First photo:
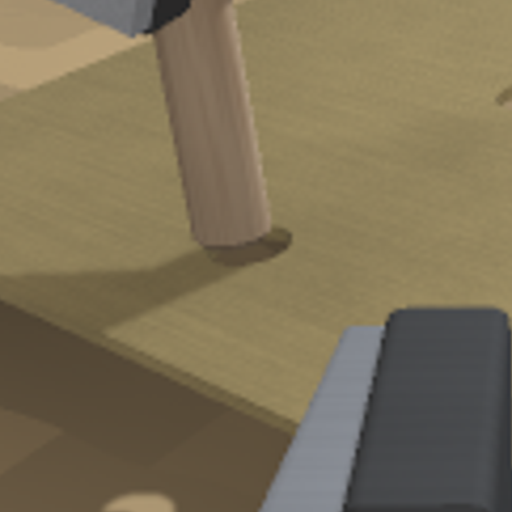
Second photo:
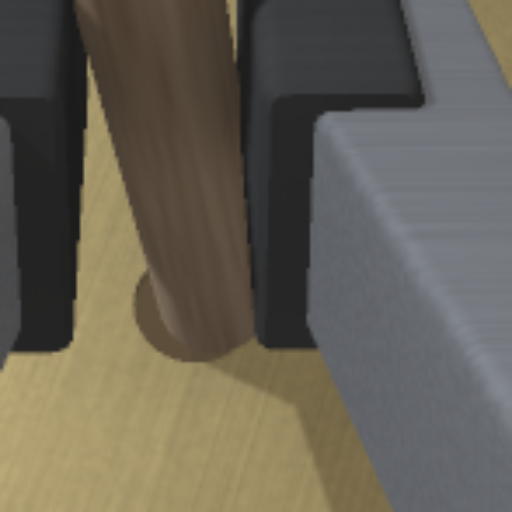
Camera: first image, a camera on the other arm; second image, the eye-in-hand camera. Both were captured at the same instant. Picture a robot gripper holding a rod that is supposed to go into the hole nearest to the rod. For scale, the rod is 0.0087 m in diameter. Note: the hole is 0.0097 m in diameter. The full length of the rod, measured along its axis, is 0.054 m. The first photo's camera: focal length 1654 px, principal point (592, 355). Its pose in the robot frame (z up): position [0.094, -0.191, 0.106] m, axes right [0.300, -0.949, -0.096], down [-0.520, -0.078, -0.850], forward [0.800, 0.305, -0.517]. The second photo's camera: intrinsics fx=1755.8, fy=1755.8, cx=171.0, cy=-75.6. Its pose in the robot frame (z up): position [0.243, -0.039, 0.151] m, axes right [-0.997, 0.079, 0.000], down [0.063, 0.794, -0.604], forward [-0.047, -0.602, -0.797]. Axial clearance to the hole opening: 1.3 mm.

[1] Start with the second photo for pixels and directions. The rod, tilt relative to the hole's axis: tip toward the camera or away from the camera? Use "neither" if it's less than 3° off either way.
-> neither

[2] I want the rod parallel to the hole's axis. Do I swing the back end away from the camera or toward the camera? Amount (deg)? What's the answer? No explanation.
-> Away, 2°

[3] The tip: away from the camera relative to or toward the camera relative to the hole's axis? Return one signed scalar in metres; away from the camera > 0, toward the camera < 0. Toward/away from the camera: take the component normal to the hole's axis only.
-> -0.001

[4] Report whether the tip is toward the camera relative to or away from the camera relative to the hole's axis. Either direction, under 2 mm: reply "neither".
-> neither
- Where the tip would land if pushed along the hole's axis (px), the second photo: (216, 312)
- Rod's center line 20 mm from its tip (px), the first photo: (201, 63)
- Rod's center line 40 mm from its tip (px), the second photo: (156, 30)
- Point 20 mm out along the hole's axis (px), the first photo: (210, 77)
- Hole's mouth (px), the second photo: (195, 304)
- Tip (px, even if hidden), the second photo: (216, 304)
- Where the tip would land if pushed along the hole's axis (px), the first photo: (236, 251)
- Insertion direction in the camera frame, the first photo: [0.10, 0.85, 0.52]
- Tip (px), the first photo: (234, 240)
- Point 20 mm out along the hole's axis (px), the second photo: (198, 178)
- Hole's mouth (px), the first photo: (249, 245)
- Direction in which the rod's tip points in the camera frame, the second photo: [0.11, 0.58, 0.81]

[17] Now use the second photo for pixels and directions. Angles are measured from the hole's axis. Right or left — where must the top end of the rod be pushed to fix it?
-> It must be pushed to the right.

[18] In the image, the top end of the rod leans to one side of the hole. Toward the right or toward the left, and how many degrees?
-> Toward the left, 6°
